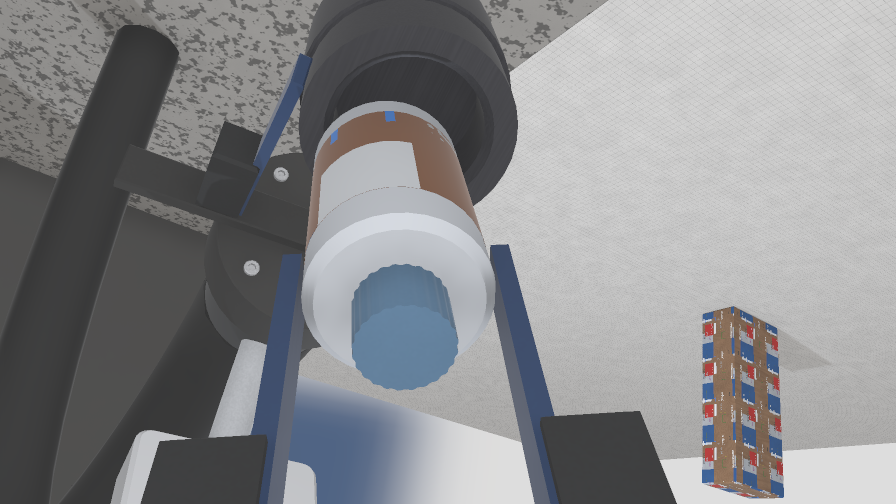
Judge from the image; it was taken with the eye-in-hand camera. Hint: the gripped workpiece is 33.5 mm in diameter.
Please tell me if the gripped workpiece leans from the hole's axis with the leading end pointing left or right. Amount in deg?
2° left
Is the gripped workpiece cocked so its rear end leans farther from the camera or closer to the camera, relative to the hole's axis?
closer
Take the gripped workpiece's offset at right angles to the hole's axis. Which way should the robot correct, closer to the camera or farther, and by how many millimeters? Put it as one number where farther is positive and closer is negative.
-7 mm
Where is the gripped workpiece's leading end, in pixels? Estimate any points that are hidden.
x=386, y=166
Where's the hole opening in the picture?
x=409, y=134
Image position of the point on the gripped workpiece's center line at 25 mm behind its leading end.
x=391, y=214
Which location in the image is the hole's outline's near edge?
x=406, y=59
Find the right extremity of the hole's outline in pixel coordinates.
x=485, y=130
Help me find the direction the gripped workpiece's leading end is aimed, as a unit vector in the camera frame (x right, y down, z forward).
[-0.12, -0.51, 0.85]
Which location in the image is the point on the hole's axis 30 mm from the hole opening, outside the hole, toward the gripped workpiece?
x=415, y=199
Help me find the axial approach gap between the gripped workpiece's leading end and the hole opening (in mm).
1
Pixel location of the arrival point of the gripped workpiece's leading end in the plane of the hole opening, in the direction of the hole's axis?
x=386, y=163
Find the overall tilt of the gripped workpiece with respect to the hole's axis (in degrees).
5
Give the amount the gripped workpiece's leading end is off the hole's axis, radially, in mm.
10
